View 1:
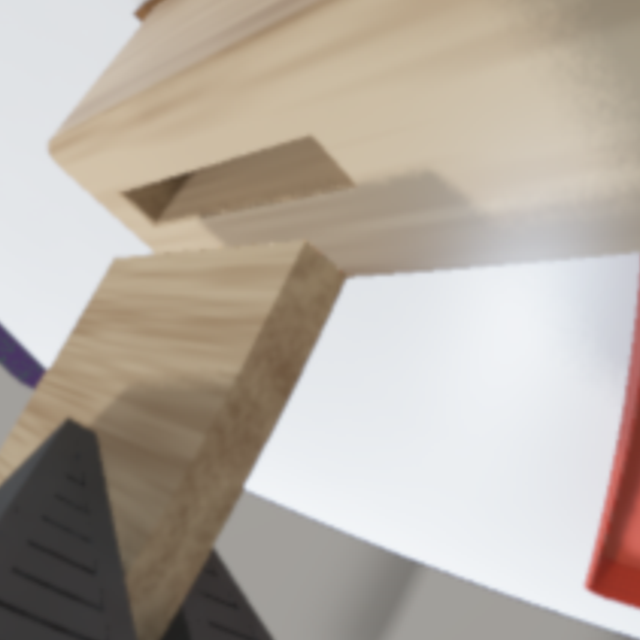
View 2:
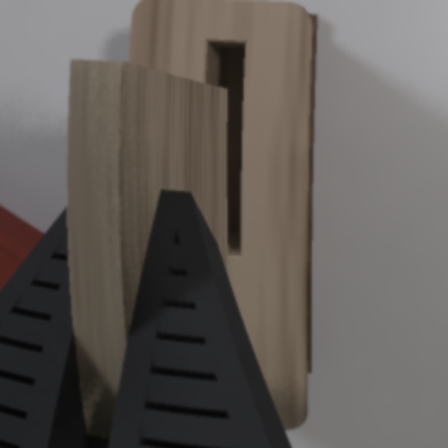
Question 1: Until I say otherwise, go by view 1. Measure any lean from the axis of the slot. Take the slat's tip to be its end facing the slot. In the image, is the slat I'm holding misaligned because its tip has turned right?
No
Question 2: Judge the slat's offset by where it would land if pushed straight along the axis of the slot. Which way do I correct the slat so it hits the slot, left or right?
left
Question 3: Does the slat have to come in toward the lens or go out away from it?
out
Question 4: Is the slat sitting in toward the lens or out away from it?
in
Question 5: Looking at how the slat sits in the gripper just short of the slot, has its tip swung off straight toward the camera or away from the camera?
Its tip has swung 5° toward the camera.
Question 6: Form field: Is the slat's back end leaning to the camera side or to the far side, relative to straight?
The back end leans 5° to the far side.
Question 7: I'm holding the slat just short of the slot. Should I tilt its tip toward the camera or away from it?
Away from the camera.
